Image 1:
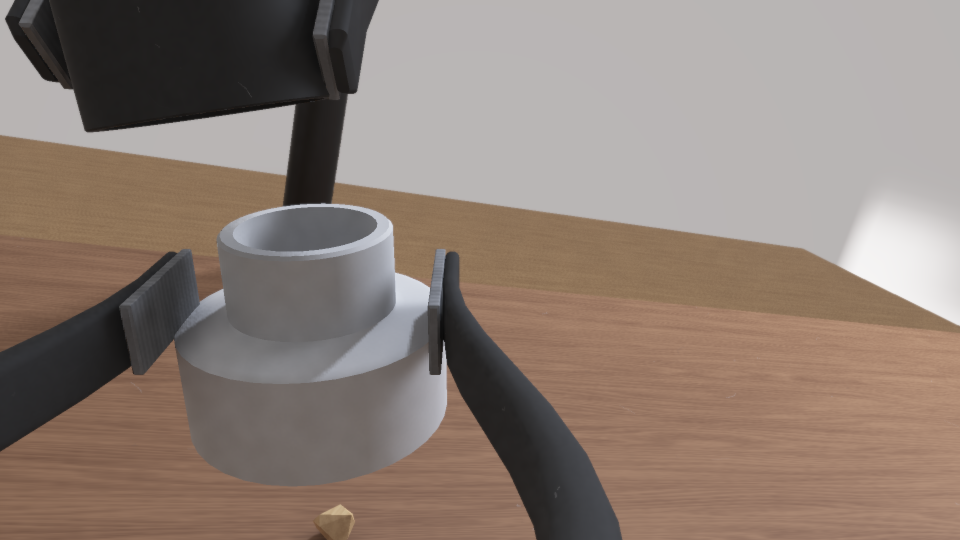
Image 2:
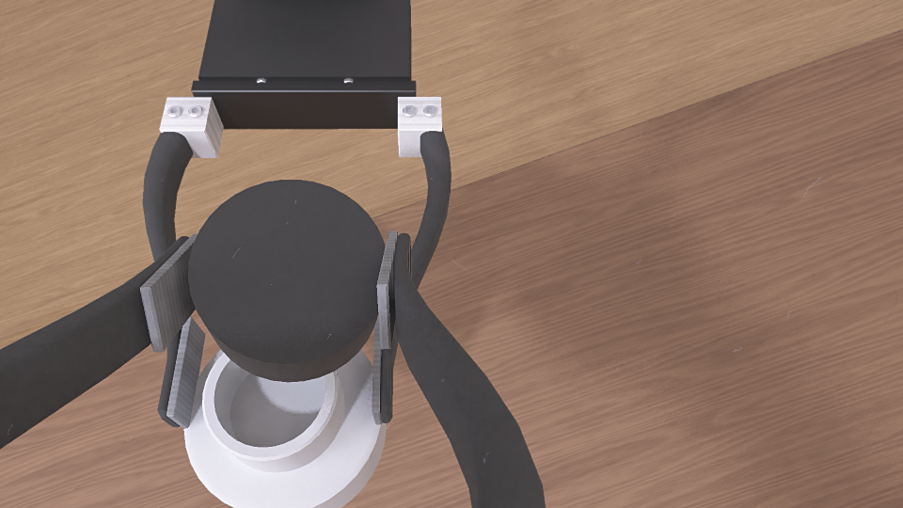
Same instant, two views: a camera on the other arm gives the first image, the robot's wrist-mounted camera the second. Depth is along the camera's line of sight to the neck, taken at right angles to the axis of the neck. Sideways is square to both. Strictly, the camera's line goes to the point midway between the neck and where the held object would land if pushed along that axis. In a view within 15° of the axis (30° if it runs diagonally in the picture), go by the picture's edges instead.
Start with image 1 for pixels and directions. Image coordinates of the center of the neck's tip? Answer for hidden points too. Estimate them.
(306, 227)
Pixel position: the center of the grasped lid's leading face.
(217, 114)
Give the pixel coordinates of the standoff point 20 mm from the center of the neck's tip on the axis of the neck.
(298, 141)
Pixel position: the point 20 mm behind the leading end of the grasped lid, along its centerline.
(192, 5)
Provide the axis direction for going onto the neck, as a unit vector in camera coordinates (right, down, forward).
[0.00, 0.93, 0.36]
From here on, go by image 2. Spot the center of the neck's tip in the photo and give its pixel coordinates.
(270, 391)
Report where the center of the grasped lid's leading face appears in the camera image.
(294, 296)
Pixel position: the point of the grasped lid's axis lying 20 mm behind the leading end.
(292, 272)
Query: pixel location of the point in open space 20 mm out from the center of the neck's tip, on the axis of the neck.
(254, 369)
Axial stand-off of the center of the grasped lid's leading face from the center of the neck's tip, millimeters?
28.7 mm
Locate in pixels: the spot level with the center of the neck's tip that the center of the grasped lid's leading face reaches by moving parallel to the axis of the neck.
(311, 335)
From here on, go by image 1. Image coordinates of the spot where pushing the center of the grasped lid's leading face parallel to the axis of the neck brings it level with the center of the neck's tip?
(236, 253)
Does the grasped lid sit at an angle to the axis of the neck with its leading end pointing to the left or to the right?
right
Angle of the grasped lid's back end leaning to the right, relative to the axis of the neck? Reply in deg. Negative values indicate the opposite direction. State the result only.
-6
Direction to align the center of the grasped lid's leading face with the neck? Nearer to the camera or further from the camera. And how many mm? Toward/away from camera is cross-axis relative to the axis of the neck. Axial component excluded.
further, 13.4 mm
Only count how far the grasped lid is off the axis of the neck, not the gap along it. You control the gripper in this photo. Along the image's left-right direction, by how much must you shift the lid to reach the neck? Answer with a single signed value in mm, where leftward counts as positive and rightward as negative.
-15.3 mm
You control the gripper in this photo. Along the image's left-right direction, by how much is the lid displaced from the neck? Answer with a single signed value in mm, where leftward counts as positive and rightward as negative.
+15.3 mm
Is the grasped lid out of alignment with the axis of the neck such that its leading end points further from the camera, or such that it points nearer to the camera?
nearer
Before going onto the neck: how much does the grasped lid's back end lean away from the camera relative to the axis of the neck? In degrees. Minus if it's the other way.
10
